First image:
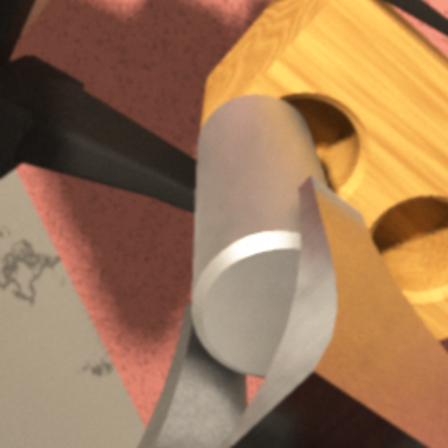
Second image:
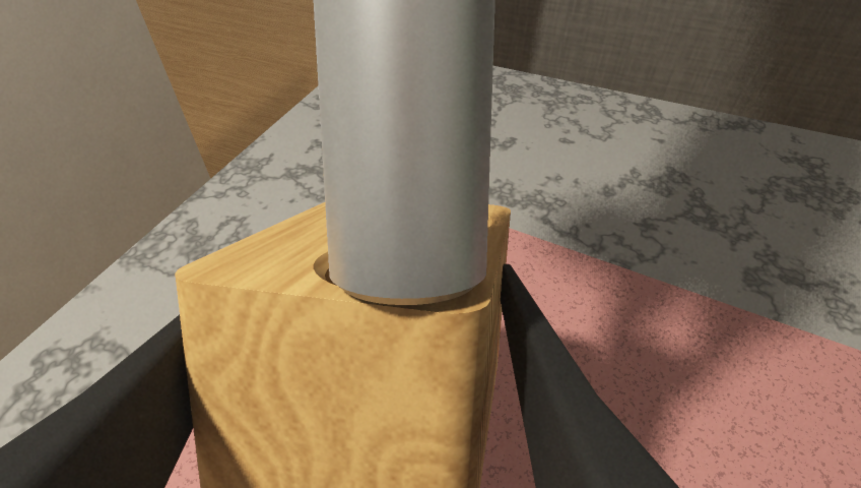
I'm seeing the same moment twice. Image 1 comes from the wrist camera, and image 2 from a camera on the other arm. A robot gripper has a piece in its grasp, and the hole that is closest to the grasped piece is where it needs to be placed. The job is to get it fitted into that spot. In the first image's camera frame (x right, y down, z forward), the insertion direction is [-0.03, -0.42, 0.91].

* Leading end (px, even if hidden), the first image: (254, 146)
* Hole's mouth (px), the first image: (303, 155)
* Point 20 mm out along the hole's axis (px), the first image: (311, 195)
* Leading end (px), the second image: (408, 279)
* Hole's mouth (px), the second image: (396, 263)
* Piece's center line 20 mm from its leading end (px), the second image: (407, 154)
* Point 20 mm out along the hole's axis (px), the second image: (398, 154)
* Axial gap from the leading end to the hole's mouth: 1.1 mm
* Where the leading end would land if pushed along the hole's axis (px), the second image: (408, 285)
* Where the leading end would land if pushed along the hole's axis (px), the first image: (254, 144)
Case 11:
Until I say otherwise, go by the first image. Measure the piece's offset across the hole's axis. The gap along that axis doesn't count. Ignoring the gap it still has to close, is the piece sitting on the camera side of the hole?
Yes
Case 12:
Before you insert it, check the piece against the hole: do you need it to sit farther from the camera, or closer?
Farther
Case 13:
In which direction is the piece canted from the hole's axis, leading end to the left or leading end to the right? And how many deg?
2° left
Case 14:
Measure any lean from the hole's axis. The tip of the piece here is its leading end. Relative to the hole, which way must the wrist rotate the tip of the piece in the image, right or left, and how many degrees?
Right, 2 degrees
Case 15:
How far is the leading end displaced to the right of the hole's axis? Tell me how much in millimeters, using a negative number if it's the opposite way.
-10.6
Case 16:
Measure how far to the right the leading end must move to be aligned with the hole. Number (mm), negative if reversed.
10.6
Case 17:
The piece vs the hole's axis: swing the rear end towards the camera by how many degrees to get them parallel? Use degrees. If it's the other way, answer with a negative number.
-1
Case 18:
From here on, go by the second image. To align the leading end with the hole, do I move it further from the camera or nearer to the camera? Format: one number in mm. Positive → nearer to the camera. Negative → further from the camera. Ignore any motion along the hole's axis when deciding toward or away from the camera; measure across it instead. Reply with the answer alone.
-11.2
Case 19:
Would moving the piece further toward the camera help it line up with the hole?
No
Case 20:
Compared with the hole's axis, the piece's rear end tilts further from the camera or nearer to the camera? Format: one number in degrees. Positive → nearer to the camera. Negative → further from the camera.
-1
